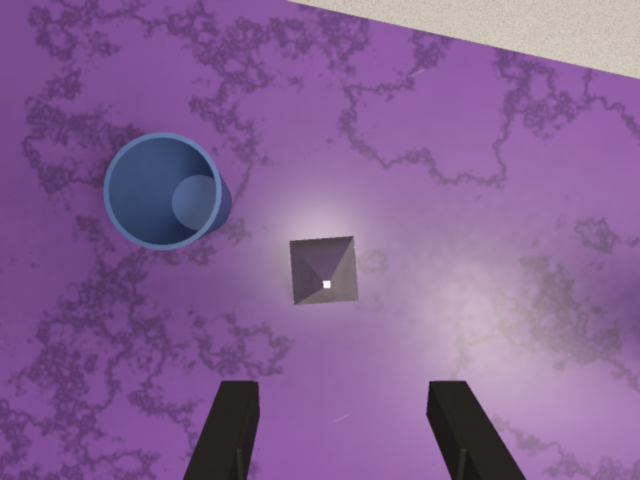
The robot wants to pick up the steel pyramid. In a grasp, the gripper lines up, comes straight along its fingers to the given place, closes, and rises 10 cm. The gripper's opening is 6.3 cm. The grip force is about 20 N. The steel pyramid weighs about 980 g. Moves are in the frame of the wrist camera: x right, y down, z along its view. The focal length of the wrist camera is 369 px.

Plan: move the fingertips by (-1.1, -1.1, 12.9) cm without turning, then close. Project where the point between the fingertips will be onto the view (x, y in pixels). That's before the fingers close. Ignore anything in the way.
(317, 306)

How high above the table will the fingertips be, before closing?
6.9 cm

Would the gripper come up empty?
Yes.

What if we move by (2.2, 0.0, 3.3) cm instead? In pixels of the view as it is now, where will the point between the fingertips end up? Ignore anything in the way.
(385, 367)

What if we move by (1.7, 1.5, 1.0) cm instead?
(383, 425)

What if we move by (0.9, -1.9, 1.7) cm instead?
(362, 336)
